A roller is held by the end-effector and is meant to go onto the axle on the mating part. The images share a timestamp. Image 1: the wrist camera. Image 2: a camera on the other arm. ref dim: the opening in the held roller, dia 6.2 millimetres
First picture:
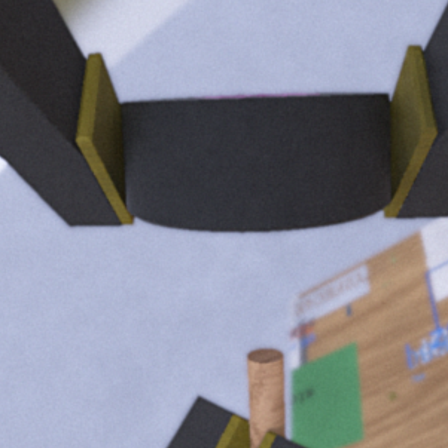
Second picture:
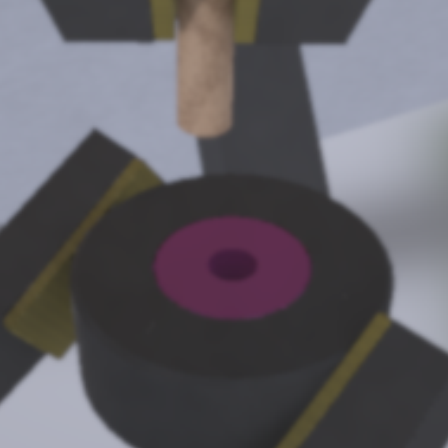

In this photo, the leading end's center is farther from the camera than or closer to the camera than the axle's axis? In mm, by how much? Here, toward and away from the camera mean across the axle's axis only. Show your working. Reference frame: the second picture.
The second picture: leading end at (232, 264), axle at (203, 121)
The first picture: leading end at (259, 204), axle at (265, 355)
Let g be the gap along the axis, d the offset away from the second picture's camera, and s the offset to the right in the second picture
s ≈ 3.7 mm
In the second picture it looks 17.6 mm out along the axis: 0.85 g - 0.53 d + 0.01 s = 17.6
In the first picture it looks 23.0 mm out along the axis: 0.91 g + 0.3 d + 0.3 s = 23.0
Solving: g = 22.9 mm, d = 3.6 mm
=> farther, 3.6 mm

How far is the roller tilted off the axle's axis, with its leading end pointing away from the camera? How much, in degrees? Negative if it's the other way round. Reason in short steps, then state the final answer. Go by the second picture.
Leading end at (232, 264)
10 mm back along its center line: (231, 322)
If it were straight, that would be at (230, 323)
The difference has a component of 0.7 px farther from the camera
At about 5.26 px/mm, that's 0.7 / 5.26 = 0.1 mm
Its back end leans asin(0.1 / 10) = 1° that way, so its leading end points closer to the camera
=> -1

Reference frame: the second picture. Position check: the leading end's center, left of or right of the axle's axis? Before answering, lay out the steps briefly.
Leading end at (232, 264), axle at (203, 121)
Gap along the axis ≈ 23.0 mm
Pushed straight on, it lands at (237, 105)
Its miss has a component of 33.6 px right
Scale that way ≈ 9.14 px/mm
Offset = 33.6 / 9.14 = 3.7 mm
=> right
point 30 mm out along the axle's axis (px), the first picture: (258, 163)
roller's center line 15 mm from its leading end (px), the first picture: (255, 106)
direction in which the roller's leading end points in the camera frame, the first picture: [0.03, 0.99, 0.16]
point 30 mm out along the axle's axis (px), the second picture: (201, 324)
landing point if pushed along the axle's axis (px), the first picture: (264, 342)
